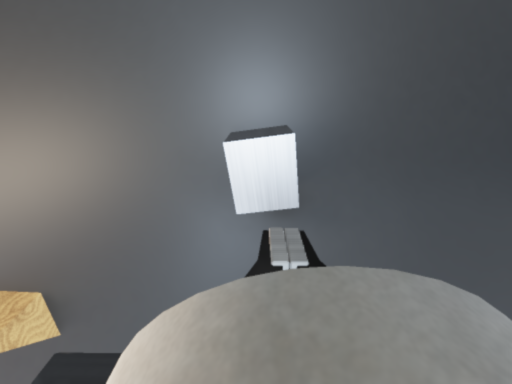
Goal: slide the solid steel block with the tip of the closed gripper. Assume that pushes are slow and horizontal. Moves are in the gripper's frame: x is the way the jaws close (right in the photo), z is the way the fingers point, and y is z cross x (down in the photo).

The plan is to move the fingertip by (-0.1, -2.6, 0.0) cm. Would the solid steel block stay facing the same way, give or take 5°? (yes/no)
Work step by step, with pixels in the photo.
The push goes from (282, 240) to (284, 178).
In the photo, it goes mostly up.
The center of mass is at (262, 167).
The push's line passes right of the center of mass.
Pushing up, right of the center of mass, turns it counterclockwise.
Answer: no

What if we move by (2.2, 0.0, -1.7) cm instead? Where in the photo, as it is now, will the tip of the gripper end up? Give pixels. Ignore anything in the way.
(356, 271)
